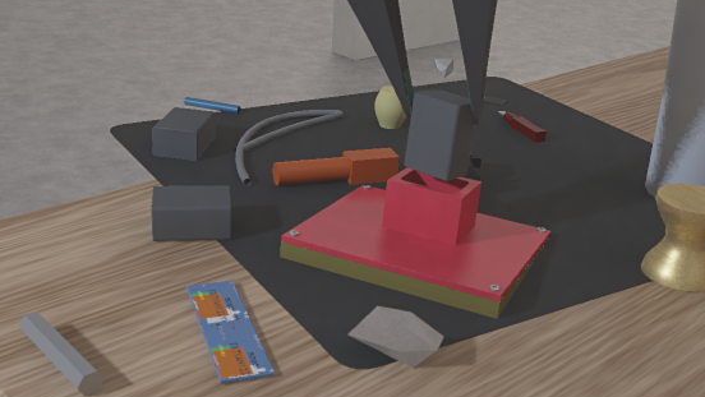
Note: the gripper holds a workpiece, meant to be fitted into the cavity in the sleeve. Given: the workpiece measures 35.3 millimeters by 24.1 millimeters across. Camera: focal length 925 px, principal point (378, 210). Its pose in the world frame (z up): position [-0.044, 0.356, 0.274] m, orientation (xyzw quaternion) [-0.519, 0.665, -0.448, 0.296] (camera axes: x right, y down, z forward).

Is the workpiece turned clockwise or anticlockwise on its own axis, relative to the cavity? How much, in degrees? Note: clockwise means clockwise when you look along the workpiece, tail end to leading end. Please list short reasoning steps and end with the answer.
Across its leading end, its midline runs from (413, 162) to (457, 178)
Matched to the cavity, that would run from (410, 164) to (460, 176)
So it's rolled about 15° clockwise
=> Clockwise, 15°
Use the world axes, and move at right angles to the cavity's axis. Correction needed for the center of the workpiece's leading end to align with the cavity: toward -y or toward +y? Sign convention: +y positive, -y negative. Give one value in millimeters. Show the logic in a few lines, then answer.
Move to the right ≈ 0.9 mm, along [-0.39, -0.92, -0.03]
Move away from the viewer ≈ 2.2 mm, along [0.92, -0.38, -0.08]
y: 0.9 × -0.92 + 2.2 × -0.38 = -1.7 mm
=> -1.7
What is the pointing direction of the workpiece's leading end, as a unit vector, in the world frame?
[-0.06, 0.07, -1.00]
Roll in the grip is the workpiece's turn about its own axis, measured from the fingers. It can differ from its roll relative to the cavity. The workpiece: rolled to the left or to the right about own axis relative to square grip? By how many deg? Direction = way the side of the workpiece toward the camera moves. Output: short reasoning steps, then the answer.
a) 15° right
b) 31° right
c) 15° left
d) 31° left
Across its leading end, its midline runs from (413, 162) to (457, 178)
Square in the fingers, that would run from (410, 164) to (460, 176)
So it's rolled about 15° to the left
=> c
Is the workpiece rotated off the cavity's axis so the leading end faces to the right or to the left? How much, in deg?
Left, 1°
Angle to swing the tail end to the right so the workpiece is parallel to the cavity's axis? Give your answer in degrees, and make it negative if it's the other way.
-1
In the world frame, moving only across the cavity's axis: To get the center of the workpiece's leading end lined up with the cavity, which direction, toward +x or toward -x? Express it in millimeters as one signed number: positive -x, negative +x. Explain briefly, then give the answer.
Move to the right ≈ 0.9 mm, along [-0.39, -0.92, -0.03]
Move away from the viewer ≈ 2.2 mm, along [0.92, -0.38, -0.08]
x: 0.9 × -0.39 + 2.2 × 0.92 = 1.7 mm
=> -1.7
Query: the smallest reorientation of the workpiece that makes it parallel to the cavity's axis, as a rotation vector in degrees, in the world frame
[-1, 0, 0]
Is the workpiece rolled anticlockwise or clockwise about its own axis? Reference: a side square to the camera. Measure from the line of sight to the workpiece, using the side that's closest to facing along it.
Clockwise
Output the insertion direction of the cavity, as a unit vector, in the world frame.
[-0.07, 0.06, -1.00]
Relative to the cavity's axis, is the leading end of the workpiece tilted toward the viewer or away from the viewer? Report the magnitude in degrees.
0°
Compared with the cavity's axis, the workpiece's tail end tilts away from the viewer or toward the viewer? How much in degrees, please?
0°
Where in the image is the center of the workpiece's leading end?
(435, 170)
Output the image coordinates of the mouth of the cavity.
(435, 180)
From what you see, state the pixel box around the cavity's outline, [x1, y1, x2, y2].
[398, 168, 471, 193]
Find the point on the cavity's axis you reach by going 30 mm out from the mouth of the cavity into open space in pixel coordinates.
(441, 136)
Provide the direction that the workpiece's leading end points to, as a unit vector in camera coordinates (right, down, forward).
[-0.13, 0.93, 0.35]
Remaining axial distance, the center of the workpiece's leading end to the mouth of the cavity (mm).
7.6 mm
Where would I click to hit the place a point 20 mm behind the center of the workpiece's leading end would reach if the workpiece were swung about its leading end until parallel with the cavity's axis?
(439, 140)
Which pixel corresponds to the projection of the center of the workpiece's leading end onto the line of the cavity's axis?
(436, 169)
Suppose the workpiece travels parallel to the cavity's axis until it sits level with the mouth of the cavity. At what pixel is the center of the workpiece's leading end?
(433, 181)
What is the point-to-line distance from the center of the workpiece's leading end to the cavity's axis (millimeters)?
2.4 mm
